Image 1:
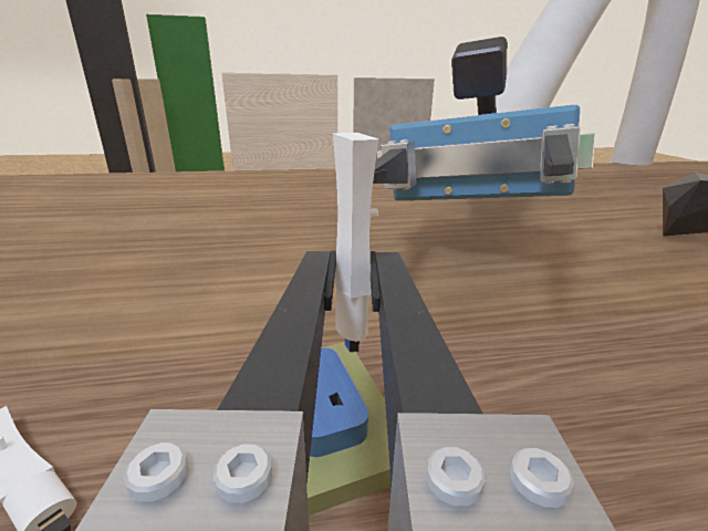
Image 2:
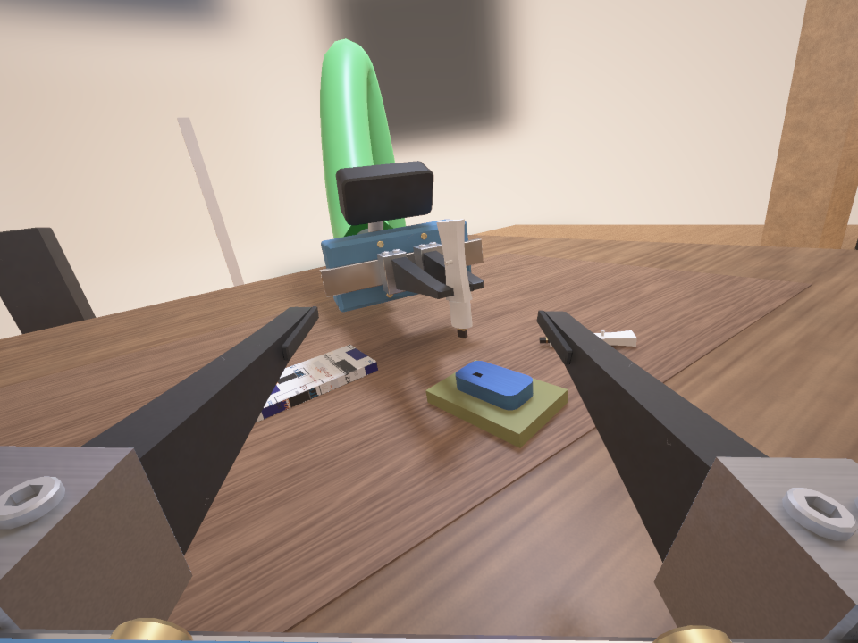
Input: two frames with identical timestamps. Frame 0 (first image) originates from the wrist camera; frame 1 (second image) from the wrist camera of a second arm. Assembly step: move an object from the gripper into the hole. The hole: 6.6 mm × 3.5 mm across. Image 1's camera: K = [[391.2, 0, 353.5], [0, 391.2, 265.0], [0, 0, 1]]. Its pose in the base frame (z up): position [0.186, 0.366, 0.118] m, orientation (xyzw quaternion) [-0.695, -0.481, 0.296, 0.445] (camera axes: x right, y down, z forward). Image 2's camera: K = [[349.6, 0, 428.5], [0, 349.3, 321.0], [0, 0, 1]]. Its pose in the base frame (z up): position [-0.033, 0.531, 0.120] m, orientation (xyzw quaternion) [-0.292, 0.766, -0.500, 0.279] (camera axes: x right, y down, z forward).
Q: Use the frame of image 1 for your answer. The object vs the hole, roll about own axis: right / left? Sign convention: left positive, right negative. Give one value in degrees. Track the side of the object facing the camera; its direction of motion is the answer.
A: -2
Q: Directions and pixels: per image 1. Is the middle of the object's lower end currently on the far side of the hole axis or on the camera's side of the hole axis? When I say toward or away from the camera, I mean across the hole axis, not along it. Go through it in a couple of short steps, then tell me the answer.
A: Image 1: bottom at (351, 347), hole at (335, 399)
Image 2: bottom at (463, 336), hole at (477, 374)
Let g be the gap along the axis, d the offset away from image 1's camera, and s the offset to the right in image 1
s ≈ 5.1 mm
In image 1 it looks 15.2 mm out along the axis: 0.72 g + 0.7 d - 0.02 s = 15.2
In image 2 it looks 21.4 mm out along the axis: 0.87 g - 0.44 d - 0.23 s = 21.4
Solving: g = 24.3 mm, d = -3.2 mm
=> Camera's side
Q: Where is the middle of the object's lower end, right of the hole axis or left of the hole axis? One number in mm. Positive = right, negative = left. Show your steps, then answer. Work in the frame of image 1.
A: Bottom at (351, 347), hole at (335, 399)
Gap along the axis ≈ 24.4 mm
Pushed straight in, it lands at (350, 406)
Its miss has a component of 14.9 px right
Scale that way ≈ 2.92 px/mm
Offset = 14.9 / 2.92 = 5.1 mm
=> 5.1
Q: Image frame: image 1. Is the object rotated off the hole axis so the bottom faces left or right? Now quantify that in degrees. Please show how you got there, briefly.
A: Bottom at (351, 347)
50 mm back along its center line: (353, 190)
If it were straight, that would be at (353, 190)
The difference has a component of 0.0 px right
At about 3.87 px/mm, that's 0.0 / 3.87 = 0.0 mm
Its top leans asin(0.0 / 50) = 0° that way
=> 0 degrees
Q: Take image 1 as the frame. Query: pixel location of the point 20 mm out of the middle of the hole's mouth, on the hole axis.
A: (335, 353)
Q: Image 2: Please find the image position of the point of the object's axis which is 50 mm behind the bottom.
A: (453, 247)
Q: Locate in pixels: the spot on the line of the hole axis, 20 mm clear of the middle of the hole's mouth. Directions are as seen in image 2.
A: (474, 343)
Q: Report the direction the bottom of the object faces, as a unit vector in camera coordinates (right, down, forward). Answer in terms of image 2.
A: [0.14, 0.93, 0.34]
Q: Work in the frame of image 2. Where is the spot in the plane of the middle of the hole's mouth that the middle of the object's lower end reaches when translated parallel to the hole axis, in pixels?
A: (467, 375)
